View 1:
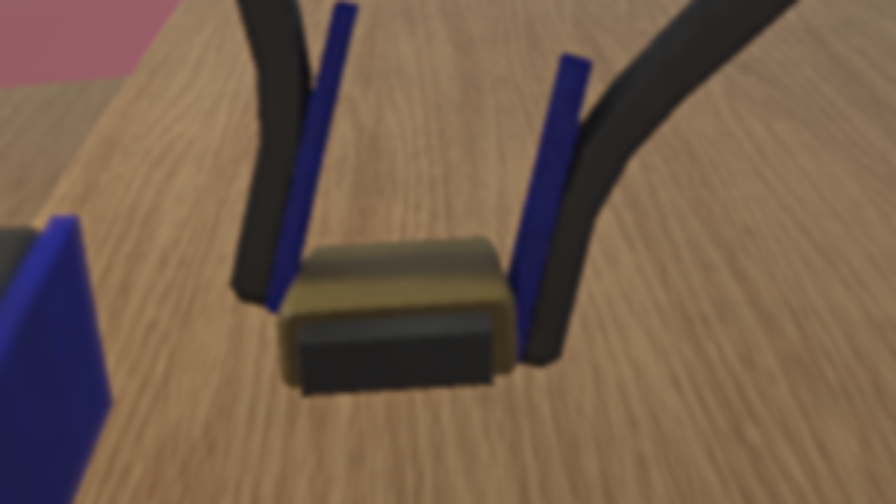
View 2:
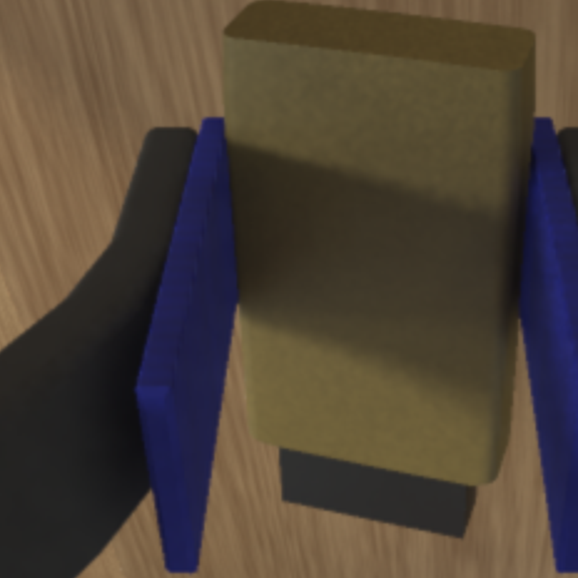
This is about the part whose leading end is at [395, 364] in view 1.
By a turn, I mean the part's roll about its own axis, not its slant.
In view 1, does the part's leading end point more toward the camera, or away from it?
Toward
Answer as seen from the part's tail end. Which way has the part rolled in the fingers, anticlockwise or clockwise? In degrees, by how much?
16 degrees clockwise
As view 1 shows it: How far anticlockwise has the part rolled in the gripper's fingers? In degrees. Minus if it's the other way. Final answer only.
16
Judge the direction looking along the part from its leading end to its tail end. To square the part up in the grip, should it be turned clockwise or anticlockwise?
Clockwise
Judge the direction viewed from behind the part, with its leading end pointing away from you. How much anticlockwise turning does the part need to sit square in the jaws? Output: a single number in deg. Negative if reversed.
16
